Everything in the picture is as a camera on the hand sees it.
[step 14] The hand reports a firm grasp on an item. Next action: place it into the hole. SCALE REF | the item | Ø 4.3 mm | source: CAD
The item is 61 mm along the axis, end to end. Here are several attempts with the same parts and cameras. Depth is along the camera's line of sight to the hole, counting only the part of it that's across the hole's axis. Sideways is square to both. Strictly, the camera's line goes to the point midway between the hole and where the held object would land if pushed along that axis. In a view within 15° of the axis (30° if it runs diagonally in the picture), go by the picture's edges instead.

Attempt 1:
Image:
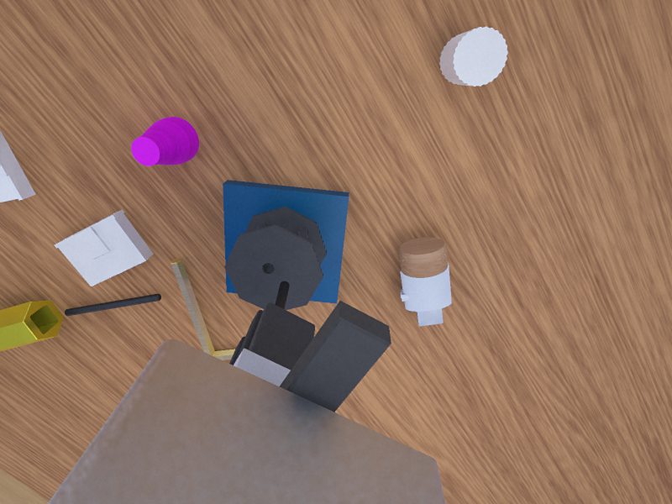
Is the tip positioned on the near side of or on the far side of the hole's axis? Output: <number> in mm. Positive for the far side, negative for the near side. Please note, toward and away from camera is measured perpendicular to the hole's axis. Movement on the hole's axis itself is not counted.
+1.0
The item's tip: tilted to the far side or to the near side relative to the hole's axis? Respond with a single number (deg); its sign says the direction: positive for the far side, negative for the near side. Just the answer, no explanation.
-6
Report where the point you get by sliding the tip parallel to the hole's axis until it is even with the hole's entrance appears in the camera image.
[287, 277]

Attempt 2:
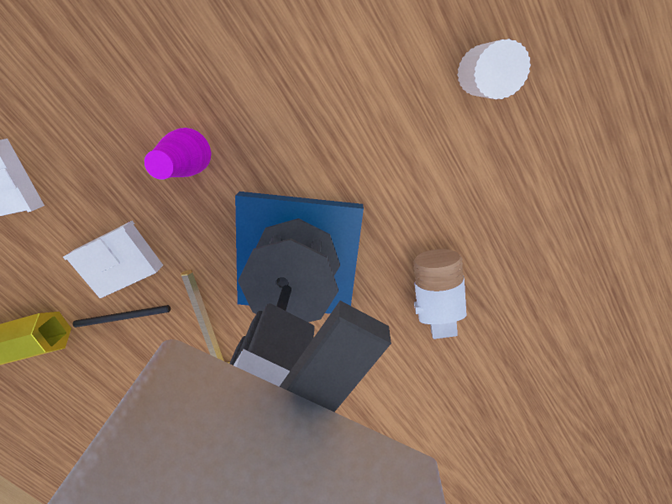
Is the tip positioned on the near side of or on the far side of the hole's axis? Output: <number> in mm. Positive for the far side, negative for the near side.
+1.5
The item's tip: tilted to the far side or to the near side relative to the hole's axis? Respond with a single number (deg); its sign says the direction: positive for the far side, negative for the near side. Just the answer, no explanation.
-4
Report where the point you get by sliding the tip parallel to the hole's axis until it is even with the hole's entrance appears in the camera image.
[287, 287]

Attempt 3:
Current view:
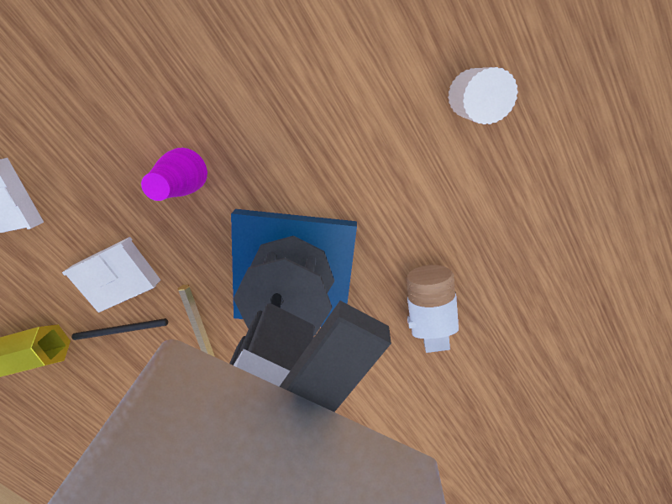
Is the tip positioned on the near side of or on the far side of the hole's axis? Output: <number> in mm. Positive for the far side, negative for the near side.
-2.2
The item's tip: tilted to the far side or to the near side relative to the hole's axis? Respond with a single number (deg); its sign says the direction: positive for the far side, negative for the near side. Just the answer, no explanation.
+3
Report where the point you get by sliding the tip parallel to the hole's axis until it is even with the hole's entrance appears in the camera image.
[277, 296]

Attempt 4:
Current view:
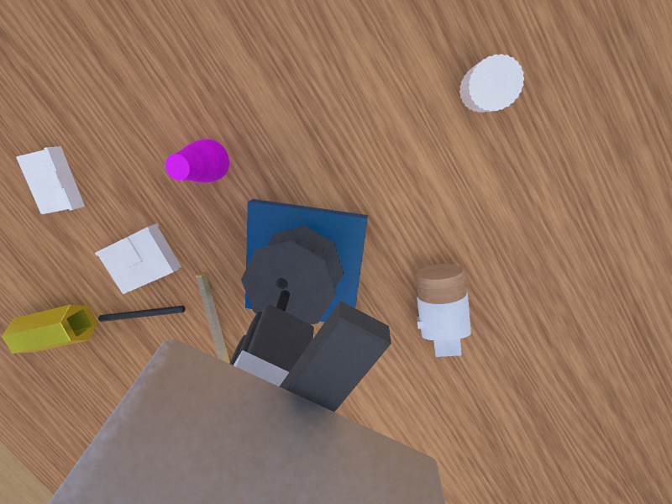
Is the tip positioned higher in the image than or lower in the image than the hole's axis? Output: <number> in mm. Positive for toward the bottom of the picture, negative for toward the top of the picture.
+2.2
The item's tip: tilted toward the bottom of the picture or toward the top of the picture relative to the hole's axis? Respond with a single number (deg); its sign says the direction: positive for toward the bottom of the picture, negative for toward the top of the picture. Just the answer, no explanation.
-6
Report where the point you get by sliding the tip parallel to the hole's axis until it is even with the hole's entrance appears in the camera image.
[288, 288]

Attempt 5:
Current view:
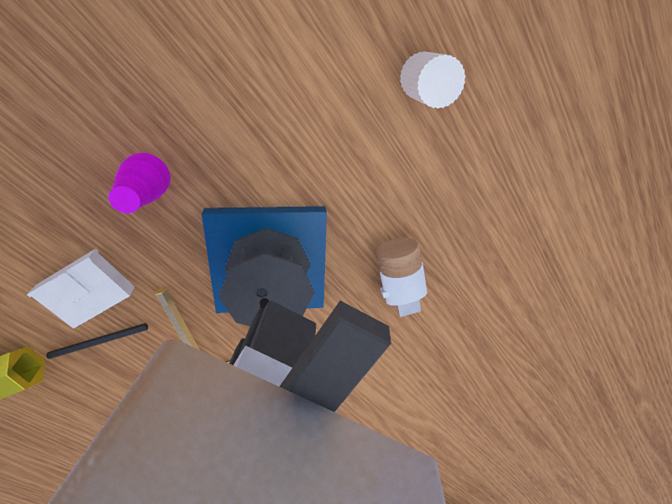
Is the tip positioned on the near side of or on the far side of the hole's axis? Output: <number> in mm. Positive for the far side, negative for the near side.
-2.3
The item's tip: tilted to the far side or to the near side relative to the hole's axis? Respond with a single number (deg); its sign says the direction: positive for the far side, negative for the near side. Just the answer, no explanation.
+9
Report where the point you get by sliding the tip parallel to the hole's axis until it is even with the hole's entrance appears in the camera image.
[265, 289]

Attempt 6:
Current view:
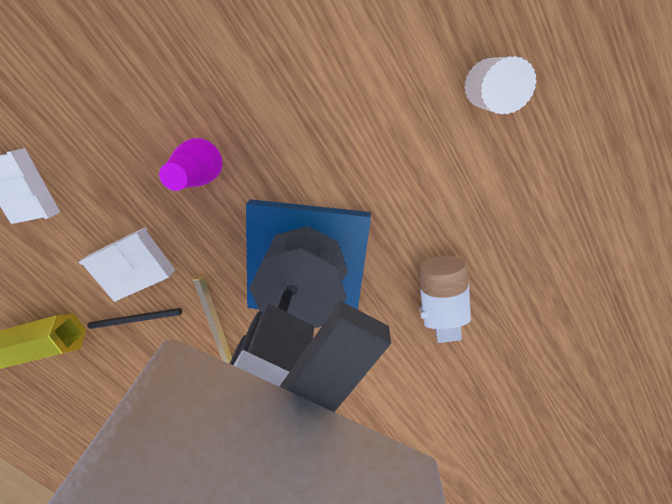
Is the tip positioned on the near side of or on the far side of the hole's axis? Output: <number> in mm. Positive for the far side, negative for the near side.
-0.5
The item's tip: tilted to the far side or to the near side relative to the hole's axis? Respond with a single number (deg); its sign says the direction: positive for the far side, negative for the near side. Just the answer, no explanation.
0
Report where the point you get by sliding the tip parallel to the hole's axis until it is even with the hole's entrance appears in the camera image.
[289, 288]
